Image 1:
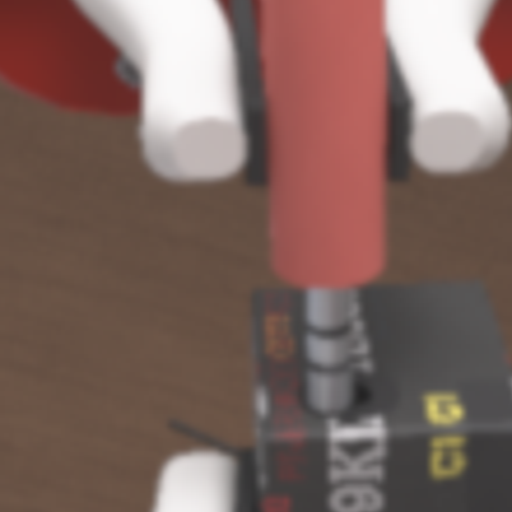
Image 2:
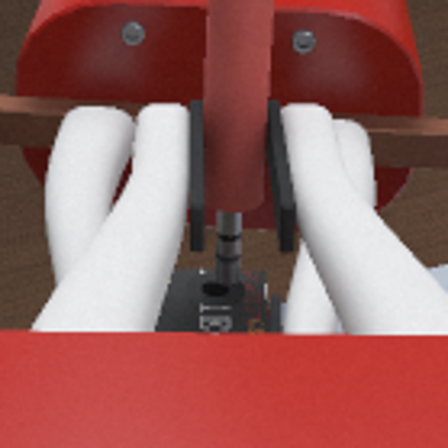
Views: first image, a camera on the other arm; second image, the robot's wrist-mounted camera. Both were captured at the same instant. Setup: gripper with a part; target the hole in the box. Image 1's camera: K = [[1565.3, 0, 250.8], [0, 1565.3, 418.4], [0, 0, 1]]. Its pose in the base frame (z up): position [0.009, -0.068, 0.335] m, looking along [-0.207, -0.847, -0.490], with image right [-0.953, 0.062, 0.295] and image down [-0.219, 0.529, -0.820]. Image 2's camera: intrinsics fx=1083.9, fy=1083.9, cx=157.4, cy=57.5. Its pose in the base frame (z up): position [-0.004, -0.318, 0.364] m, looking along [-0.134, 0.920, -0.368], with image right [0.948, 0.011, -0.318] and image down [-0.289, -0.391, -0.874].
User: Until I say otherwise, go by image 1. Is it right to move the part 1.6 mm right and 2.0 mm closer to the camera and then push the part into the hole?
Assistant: Not yet. That move goes the wrong way. Swing the part's back end 2° farther from the camera, pivoting on its leading end. Move the part 1.6 mm right and 2.0 mm farther from the camera. Then push it straight in.
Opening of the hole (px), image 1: (348, 394)
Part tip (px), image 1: (330, 405)
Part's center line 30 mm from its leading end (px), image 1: (325, 72)
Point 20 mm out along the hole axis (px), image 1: (350, 181)
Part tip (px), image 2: (226, 281)
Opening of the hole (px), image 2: (215, 289)
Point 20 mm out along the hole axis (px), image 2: (218, 169)
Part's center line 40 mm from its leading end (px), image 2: (239, 27)
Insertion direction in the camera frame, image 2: [0.00, 0.93, 0.38]
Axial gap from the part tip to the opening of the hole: 0.2 mm
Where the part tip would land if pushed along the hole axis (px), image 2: (226, 282)
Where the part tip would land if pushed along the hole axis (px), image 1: (330, 407)
